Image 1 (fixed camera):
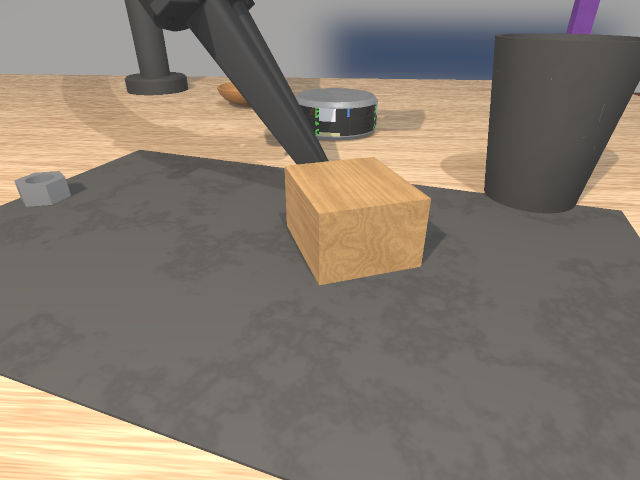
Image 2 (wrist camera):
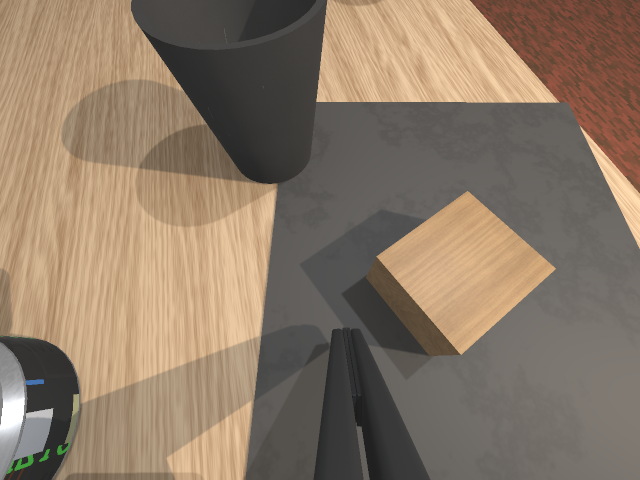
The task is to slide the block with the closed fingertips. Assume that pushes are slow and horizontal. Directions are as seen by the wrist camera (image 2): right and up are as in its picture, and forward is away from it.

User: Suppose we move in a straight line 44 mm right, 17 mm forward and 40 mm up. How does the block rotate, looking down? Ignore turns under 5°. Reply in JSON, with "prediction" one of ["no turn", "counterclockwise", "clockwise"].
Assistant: {"prediction": "clockwise"}
